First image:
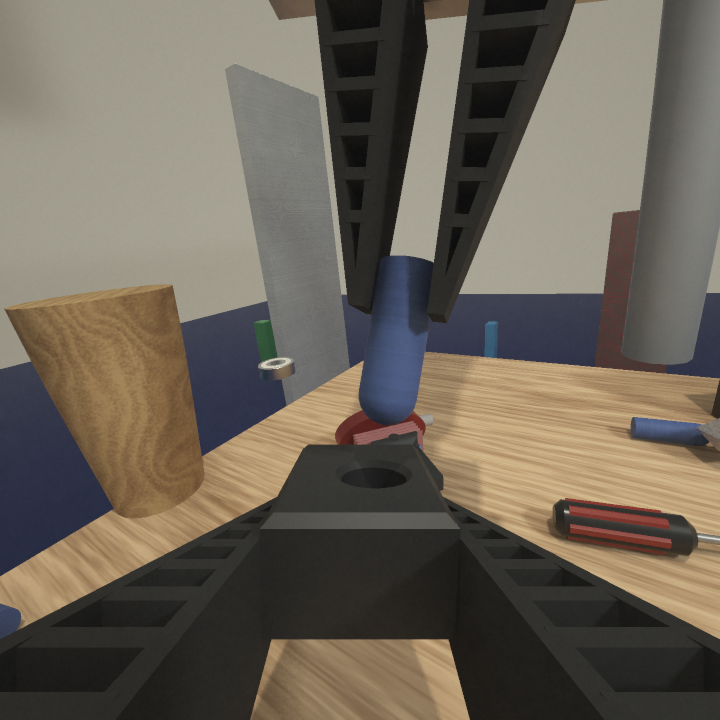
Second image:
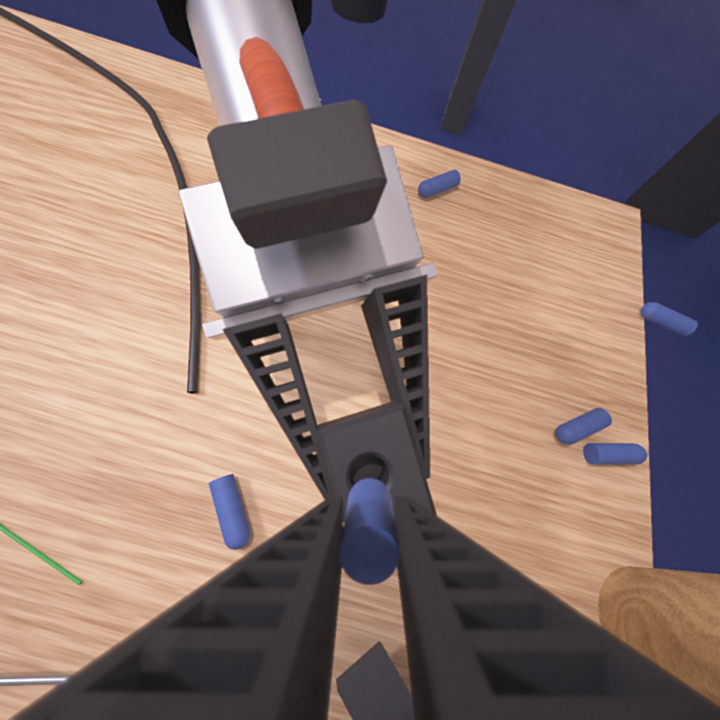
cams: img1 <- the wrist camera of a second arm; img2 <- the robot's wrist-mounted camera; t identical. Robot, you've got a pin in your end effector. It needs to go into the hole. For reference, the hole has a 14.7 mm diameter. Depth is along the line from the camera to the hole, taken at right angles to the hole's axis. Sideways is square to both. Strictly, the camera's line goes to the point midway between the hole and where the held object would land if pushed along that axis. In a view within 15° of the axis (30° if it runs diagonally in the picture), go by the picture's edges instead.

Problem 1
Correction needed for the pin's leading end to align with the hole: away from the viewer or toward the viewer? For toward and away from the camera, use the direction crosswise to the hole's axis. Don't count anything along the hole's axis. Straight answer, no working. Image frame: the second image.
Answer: Toward
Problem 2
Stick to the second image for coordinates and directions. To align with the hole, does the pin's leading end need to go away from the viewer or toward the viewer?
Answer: Toward
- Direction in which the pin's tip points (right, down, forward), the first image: [-0.16, 0.99, 0.02]
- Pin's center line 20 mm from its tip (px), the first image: [396, 338]
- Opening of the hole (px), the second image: [369, 476]
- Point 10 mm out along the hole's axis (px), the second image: [374, 484]
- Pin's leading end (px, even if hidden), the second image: [370, 493]
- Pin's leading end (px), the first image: [382, 423]
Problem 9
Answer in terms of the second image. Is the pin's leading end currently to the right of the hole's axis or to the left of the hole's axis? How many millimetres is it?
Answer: Left, 2.5 mm
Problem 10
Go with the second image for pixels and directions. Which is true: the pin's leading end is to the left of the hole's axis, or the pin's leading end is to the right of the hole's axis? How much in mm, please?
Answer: Left, 2.5 mm
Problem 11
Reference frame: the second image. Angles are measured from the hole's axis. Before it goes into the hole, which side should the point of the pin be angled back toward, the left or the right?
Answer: It should be angled back toward the left.
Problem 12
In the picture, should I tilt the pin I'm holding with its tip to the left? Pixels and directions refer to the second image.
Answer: Yes
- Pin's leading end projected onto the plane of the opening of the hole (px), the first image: [382, 469]
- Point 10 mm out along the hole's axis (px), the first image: [373, 429]
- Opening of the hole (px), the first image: [373, 472]
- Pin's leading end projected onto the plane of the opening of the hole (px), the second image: [365, 483]
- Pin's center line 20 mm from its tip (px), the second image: [369, 520]
